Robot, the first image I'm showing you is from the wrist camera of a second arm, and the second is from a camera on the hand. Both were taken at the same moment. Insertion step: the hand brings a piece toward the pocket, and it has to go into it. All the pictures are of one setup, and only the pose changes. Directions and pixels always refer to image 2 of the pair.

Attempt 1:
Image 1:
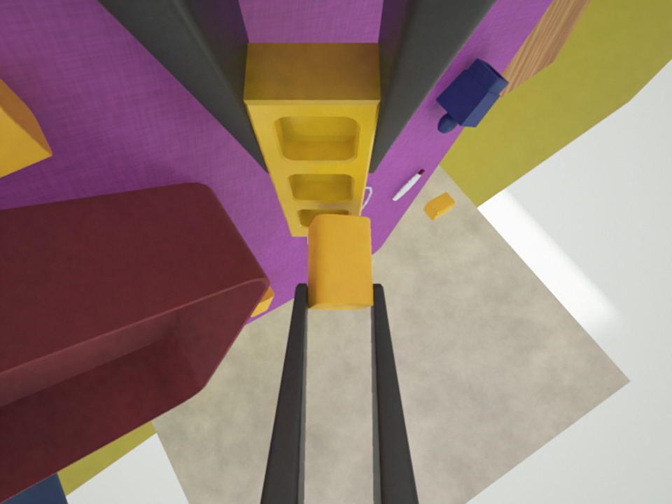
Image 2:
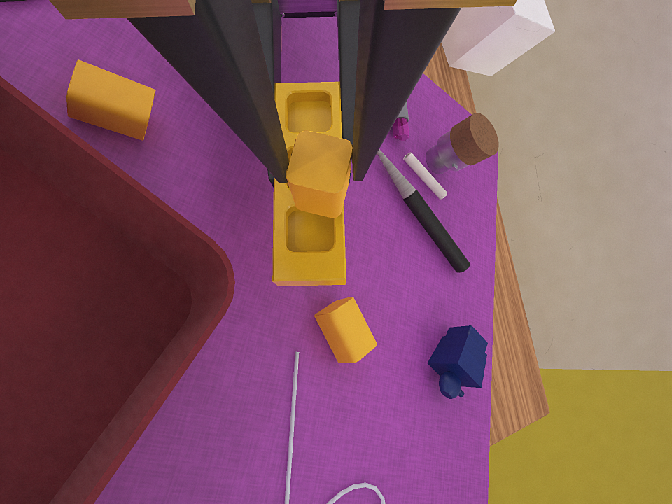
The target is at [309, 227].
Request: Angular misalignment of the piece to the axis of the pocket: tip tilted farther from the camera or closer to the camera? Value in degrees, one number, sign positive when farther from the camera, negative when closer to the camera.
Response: 2
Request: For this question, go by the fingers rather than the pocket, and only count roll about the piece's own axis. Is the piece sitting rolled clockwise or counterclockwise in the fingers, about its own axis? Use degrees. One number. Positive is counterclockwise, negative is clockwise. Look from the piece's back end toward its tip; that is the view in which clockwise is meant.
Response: -15
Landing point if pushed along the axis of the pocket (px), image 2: [322, 197]
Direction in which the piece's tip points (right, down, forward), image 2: [-0.01, 0.18, 0.98]
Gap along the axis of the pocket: 7.2 mm

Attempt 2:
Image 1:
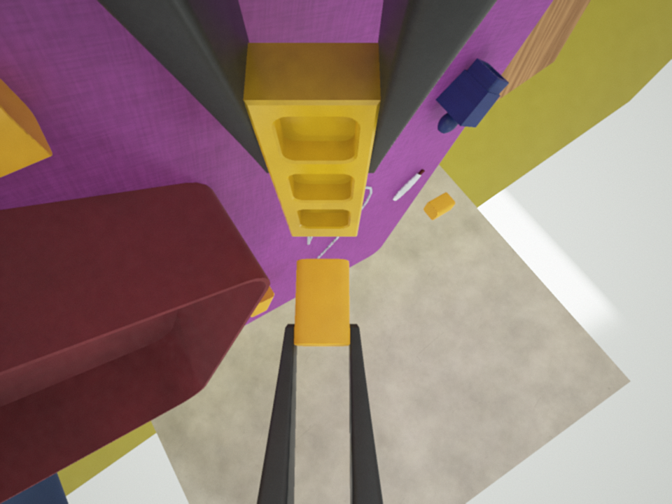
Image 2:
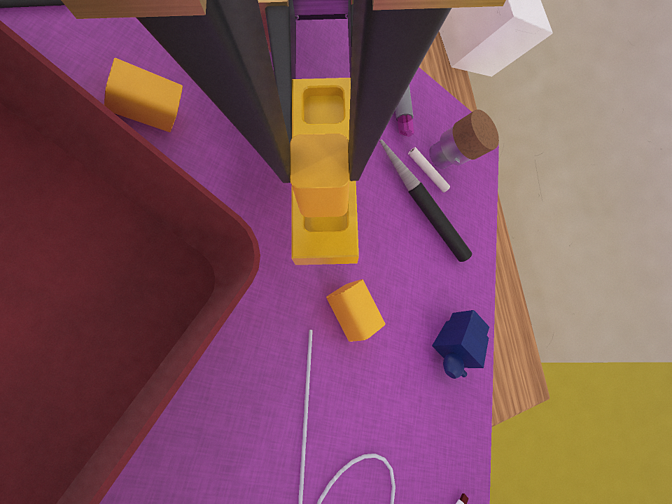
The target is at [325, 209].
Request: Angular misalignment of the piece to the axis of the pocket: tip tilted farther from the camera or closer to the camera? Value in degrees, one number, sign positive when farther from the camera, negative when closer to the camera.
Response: 0
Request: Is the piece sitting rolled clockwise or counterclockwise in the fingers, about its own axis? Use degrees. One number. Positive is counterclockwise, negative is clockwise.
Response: 0
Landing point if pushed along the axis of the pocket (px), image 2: [325, 209]
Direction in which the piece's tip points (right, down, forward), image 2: [0.01, 0.22, 0.97]
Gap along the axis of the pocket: 20.3 mm

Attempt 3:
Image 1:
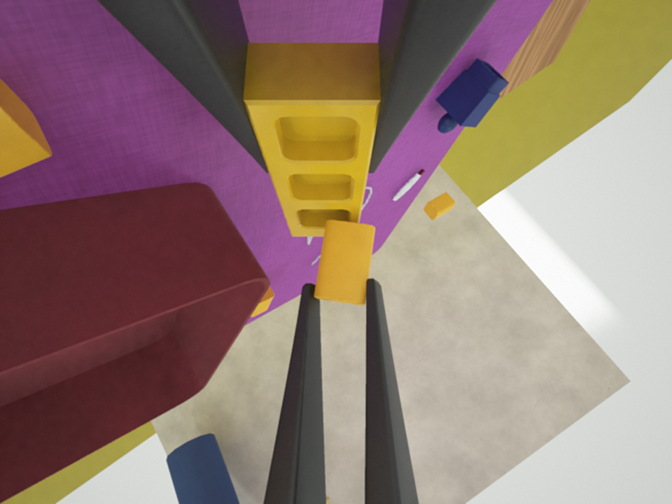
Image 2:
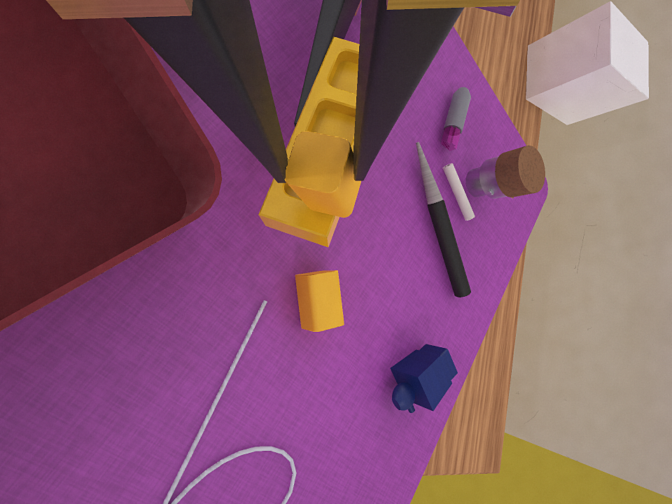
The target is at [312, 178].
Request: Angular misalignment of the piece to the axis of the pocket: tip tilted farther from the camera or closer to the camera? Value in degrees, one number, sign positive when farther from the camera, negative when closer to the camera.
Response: 2
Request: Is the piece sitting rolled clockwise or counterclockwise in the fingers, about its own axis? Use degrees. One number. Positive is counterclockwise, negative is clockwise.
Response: -18
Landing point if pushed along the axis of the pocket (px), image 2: [334, 193]
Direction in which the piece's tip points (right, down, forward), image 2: [0.19, 0.18, 0.97]
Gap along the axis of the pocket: 2.5 mm

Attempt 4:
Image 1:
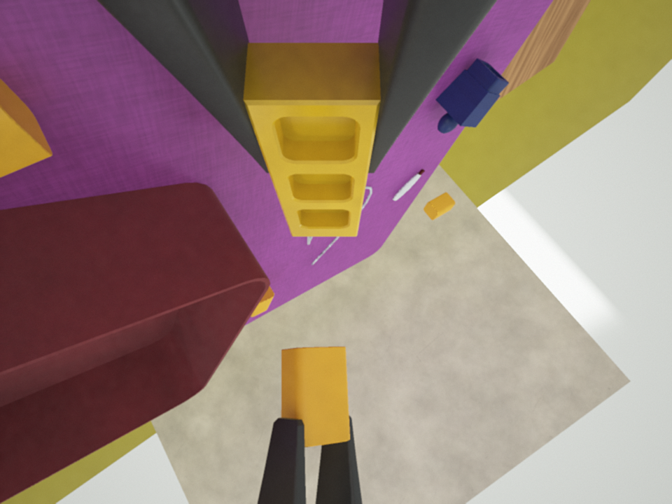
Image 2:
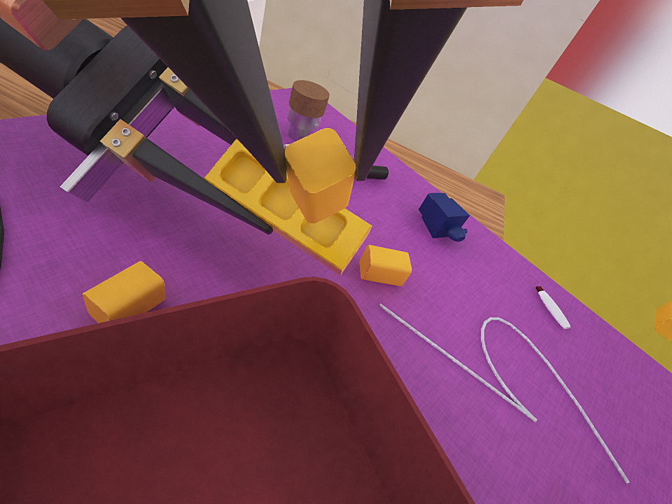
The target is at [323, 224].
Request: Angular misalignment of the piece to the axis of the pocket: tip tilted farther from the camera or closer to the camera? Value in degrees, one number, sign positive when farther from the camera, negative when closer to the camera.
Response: -2
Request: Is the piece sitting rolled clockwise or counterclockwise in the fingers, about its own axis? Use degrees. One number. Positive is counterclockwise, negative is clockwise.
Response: 28
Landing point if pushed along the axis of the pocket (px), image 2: [320, 229]
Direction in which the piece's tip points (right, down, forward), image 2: [-0.05, 0.25, 0.97]
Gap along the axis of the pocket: 53.6 mm

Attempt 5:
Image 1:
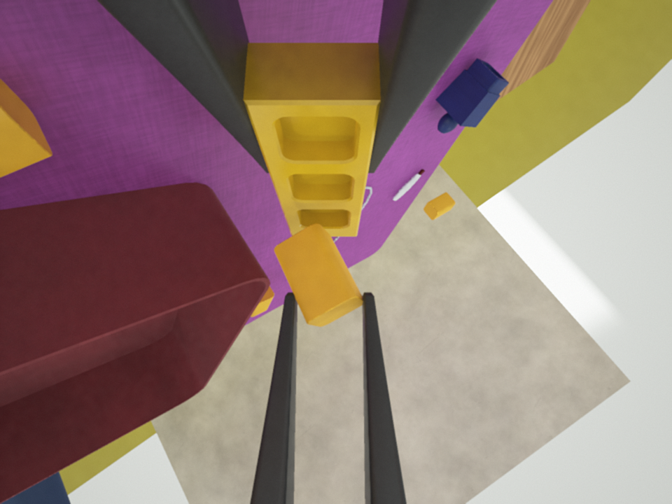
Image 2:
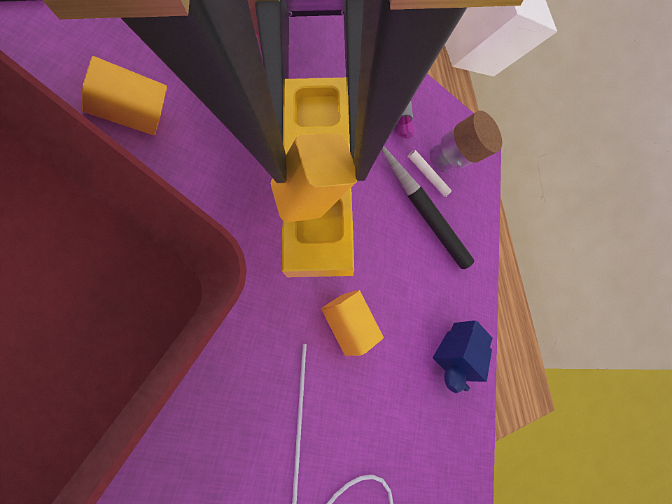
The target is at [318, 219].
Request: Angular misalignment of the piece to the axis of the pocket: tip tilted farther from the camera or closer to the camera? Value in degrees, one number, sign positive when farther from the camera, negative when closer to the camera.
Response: 0
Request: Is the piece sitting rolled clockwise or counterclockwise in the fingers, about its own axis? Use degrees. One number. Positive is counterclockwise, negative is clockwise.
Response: 17
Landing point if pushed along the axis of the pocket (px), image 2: [300, 207]
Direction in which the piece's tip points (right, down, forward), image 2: [-0.42, 0.31, 0.85]
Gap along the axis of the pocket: 12.1 mm
